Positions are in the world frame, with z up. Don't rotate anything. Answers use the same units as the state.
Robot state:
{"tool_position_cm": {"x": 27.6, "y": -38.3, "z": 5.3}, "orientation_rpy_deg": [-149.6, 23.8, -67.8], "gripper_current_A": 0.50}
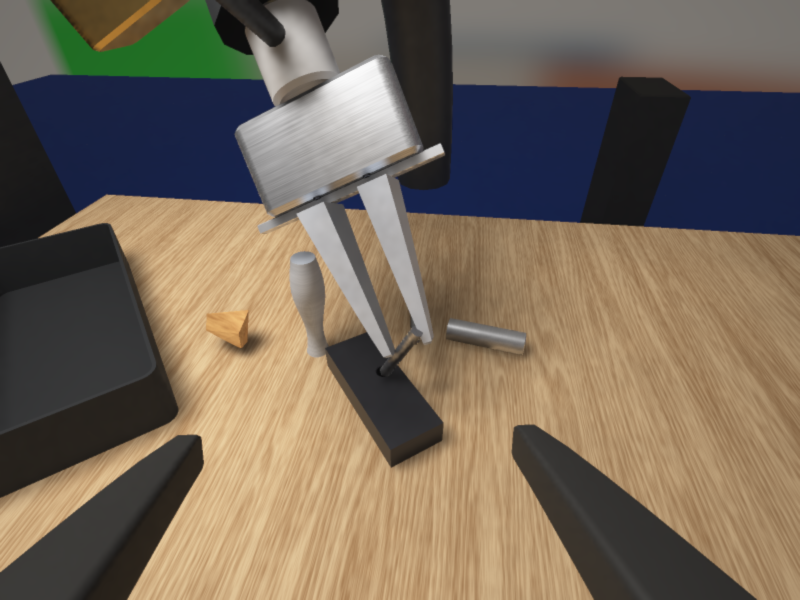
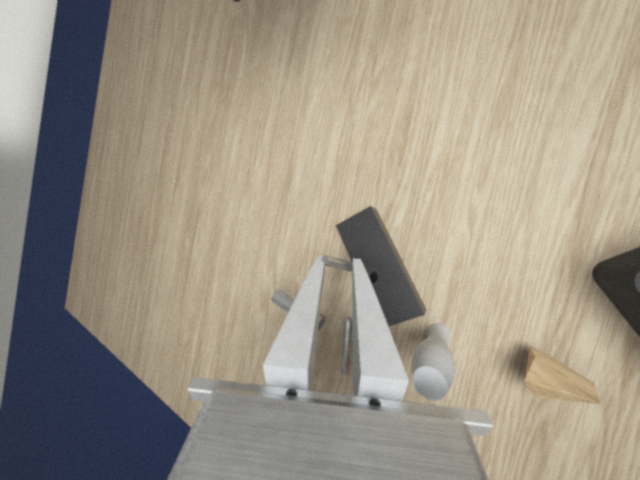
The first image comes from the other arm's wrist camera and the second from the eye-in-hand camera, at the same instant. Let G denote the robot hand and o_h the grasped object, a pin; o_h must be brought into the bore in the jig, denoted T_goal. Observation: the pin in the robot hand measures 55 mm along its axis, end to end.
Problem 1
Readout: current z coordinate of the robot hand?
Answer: 5.3 cm
